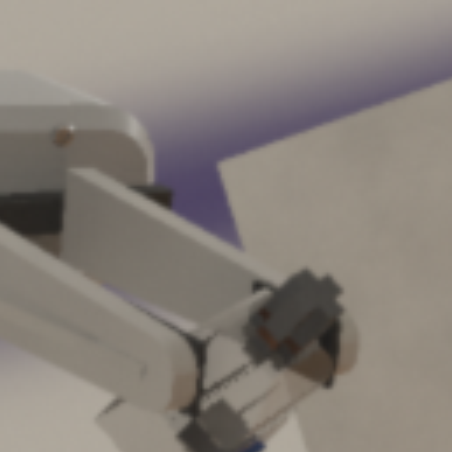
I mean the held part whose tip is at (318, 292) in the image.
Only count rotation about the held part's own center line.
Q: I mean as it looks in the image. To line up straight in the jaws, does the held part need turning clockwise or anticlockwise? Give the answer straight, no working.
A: clockwise
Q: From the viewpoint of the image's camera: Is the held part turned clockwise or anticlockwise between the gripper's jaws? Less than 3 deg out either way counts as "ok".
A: anticlockwise
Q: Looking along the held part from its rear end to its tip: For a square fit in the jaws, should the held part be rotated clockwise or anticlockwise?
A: anticlockwise
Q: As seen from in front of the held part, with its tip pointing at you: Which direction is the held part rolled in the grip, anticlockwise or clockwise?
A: anticlockwise
